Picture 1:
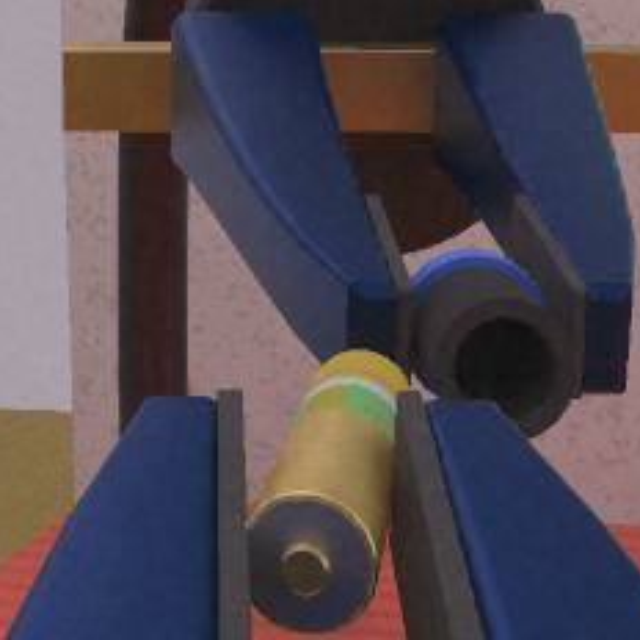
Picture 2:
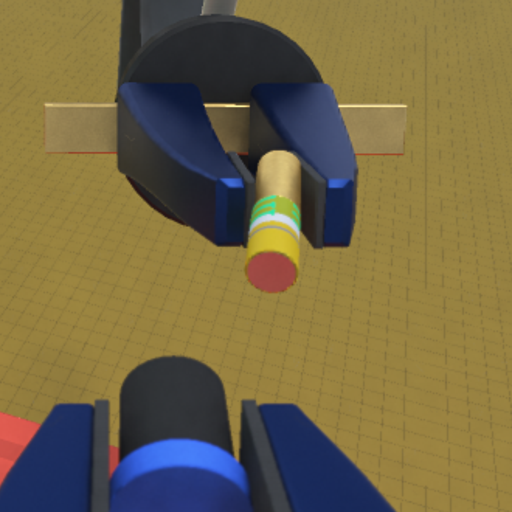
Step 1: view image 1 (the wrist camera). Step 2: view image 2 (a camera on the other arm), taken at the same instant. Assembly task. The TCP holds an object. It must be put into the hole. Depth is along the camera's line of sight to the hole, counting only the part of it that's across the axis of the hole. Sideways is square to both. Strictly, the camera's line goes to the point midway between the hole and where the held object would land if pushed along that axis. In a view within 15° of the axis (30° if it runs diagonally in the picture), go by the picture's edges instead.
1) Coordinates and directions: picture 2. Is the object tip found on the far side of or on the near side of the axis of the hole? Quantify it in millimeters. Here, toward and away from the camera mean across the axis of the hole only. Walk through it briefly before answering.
Picture 2: tip at (271, 272), hole at (172, 397)
Picture 1: tip at (361, 400), hole at (505, 370)
Let g be the gap along the axis, d the offset away from picture 2's camera, and s the offset to the right in picture 2
s ≈ 21.3 mm
In picture 2 it looks 22.5 mm out along the axis: 0.68 g - 0.73 d + 0.08 s = 22.5
In picture 1 it looks -6.1 mm out along the axis: 0.32 g + 0.63 d - 0.71 s = -6.1
Solving: g = 29.7 mm, d = -0.8 mm
Answer: 0.8 mm to the near side
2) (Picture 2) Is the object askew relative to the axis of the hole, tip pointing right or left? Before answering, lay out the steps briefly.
Tip at (271, 272)
30 mm back along its center line: (277, 197)
If it were straight, that would be at (250, 196)
The difference has a component of 26.0 px right
At about 4.41 px/mm, that's 26.0 / 4.41 = 5.9 mm
Its back end leans asin(5.9 / 30) = 11° that way, so its tip points left
Answer: Left
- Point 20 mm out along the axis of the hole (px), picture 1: (543, 420)
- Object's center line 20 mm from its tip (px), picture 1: (341, 462)
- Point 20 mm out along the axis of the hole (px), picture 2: (167, 321)
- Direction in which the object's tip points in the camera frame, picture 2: [-0.22, 0.44, -0.87]
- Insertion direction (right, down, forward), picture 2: [-0.02, 0.44, -0.90]
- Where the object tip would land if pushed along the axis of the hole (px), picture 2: (299, 376)
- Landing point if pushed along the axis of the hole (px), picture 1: (335, 330)
